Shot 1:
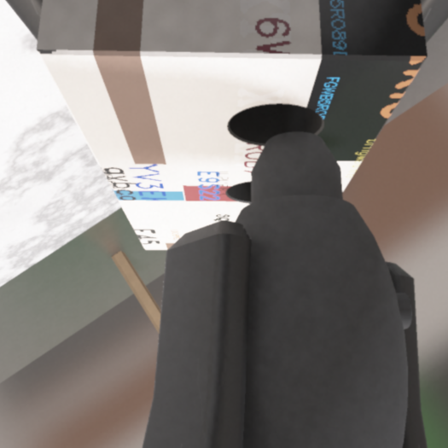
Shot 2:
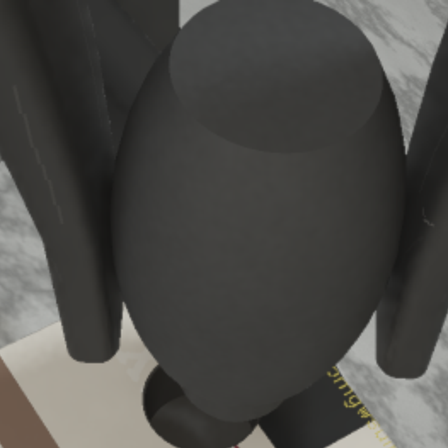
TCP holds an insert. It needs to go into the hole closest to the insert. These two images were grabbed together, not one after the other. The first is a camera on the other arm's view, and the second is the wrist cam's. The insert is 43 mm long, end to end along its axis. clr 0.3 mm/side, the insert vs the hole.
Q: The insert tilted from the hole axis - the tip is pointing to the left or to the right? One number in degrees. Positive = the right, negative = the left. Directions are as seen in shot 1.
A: 0
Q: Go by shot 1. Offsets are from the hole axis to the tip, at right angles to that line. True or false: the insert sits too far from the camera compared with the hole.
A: True
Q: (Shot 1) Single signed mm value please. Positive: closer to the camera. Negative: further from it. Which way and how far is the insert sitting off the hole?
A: -1.7
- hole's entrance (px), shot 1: [275, 126]
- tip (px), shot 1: [294, 144]
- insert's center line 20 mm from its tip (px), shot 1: [300, 296]
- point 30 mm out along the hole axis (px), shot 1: [280, 367]
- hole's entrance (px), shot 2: [203, 399]
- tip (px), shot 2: [232, 389]
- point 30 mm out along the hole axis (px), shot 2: [216, 214]
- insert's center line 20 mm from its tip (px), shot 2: [248, 275]
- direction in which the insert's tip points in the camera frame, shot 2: [-0.09, 0.42, 0.90]
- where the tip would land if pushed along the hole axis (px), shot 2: [231, 398]
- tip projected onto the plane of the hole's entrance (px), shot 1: [294, 131]
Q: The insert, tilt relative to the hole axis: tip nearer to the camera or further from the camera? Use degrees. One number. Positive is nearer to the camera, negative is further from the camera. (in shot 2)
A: 0
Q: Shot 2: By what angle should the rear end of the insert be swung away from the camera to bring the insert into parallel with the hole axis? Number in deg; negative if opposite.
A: 0
